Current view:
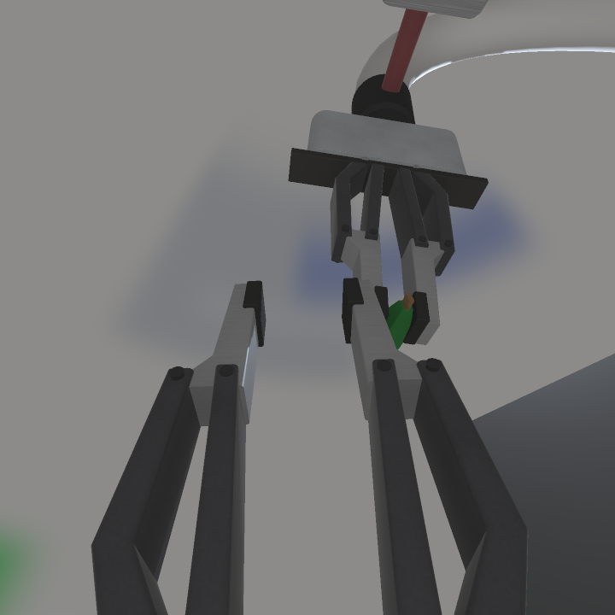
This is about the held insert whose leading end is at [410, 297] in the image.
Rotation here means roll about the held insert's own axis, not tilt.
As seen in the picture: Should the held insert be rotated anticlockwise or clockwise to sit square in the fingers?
Clockwise
